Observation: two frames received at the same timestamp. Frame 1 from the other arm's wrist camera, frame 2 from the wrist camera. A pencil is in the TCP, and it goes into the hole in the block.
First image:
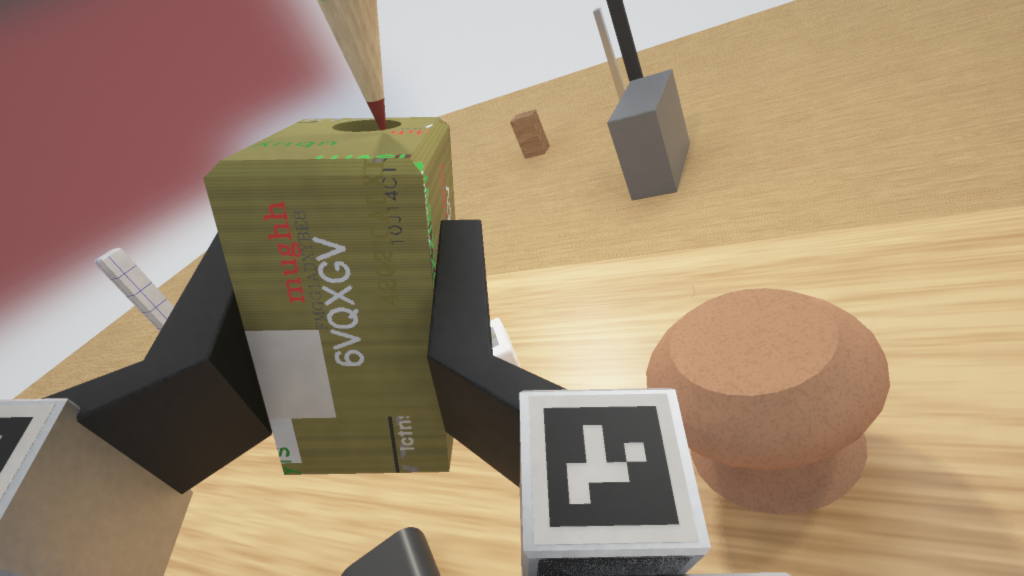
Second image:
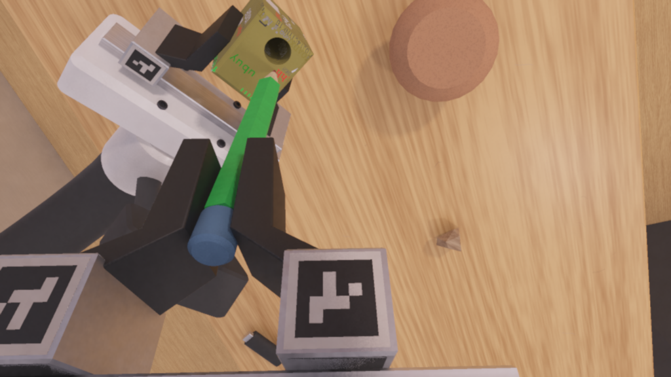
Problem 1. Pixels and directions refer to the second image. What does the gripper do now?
Tilt the pencil's back end 11° right, pivoting on its leading end. Shift the pencil 3 mm right and 7 mm closer to the camera. Then slide it straight in.
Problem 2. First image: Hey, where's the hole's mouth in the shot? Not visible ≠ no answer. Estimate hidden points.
[367, 125]
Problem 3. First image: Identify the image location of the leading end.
[383, 129]
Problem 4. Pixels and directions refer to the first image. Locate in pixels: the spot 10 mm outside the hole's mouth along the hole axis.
[358, 58]
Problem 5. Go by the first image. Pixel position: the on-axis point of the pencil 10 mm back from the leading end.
[364, 58]
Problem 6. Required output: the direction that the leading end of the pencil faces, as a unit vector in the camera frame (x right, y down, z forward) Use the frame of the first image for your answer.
[0.13, 0.81, 0.57]
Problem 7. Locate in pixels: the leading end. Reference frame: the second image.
[274, 71]
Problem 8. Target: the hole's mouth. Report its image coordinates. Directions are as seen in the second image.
[277, 51]
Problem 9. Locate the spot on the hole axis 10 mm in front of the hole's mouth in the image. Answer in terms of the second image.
[279, 58]
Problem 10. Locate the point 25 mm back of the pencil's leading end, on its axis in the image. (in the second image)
[266, 95]
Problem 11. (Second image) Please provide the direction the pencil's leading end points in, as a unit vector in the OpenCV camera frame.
[-0.02, -0.61, 0.79]
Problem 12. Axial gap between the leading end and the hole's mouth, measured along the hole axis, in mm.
1 mm
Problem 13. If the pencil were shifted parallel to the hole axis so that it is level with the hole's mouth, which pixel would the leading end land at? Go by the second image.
[274, 70]
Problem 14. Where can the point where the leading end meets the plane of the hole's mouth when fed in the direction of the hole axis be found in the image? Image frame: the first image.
[383, 133]
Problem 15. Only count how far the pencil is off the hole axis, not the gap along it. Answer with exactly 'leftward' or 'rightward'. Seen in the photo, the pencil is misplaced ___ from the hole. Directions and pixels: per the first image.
rightward
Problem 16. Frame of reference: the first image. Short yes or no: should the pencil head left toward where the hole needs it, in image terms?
Yes
